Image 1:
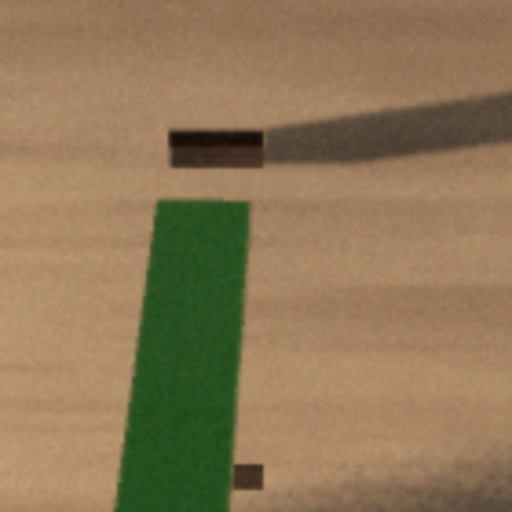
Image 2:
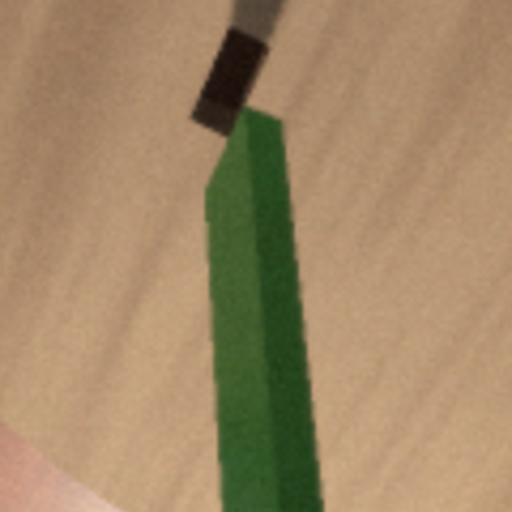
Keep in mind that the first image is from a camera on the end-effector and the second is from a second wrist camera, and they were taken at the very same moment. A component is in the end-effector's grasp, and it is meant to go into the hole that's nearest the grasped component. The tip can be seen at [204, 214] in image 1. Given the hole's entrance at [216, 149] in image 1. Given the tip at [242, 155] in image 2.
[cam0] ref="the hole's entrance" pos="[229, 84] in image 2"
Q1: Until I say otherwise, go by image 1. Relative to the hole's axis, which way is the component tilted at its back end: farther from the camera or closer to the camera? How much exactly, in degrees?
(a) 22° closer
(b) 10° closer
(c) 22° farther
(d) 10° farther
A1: d
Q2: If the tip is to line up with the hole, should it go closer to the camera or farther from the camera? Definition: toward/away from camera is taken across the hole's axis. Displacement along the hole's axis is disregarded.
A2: closer
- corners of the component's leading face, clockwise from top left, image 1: [156, 198], [250, 200], [250, 230], [159, 228]
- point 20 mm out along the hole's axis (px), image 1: [213, 224]
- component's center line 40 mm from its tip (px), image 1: [179, 453]
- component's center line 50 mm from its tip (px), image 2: [269, 497]
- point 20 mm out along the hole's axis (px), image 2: [209, 174]
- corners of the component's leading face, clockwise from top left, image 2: [244, 104], [282, 119], [240, 203], [204, 190]
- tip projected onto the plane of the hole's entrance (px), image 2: [252, 108]
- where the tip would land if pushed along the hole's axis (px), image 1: [206, 175]
